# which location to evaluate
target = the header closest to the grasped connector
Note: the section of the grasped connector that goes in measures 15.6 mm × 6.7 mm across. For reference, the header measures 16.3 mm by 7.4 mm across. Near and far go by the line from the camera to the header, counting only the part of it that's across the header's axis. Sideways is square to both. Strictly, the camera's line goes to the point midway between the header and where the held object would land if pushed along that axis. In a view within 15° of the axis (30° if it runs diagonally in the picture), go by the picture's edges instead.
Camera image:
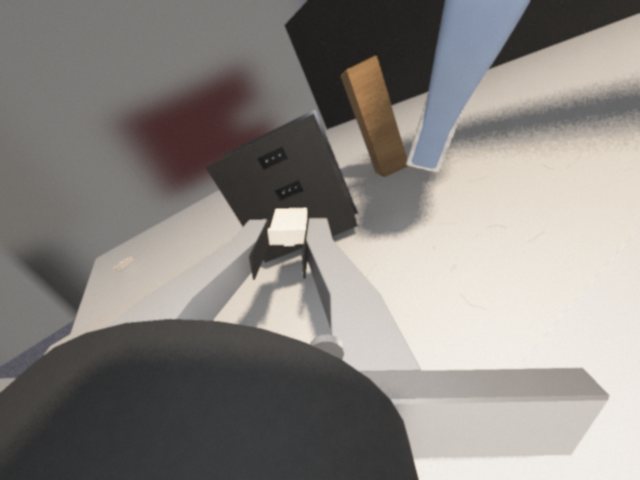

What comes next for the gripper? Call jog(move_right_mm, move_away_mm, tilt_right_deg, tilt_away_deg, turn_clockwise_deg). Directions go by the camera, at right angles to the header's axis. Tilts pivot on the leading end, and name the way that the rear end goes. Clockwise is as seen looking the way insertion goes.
jog(-5.7, -2.6, -4, -4, -22)
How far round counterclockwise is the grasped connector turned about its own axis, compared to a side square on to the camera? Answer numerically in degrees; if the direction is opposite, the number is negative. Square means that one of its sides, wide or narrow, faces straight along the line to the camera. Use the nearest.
13
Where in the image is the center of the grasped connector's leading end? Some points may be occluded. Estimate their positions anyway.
(291,214)
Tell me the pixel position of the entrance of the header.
(289,191)
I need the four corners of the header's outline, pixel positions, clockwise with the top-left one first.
(274,190), (298,179), (304,191), (280,201)
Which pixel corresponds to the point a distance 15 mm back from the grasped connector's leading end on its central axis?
(289,228)
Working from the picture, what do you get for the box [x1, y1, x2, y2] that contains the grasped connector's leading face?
[275, 207, 307, 220]
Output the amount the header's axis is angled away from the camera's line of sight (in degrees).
18
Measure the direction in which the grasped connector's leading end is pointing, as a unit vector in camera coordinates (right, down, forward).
[-0.04, -0.51, 0.86]
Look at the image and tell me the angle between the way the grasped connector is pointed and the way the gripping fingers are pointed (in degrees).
5
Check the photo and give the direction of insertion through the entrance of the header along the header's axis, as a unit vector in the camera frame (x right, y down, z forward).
[0.00, -0.44, 0.90]
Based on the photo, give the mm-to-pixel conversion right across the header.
1.7
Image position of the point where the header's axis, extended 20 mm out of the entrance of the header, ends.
(284,201)
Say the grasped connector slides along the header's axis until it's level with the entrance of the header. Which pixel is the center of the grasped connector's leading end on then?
(296,198)
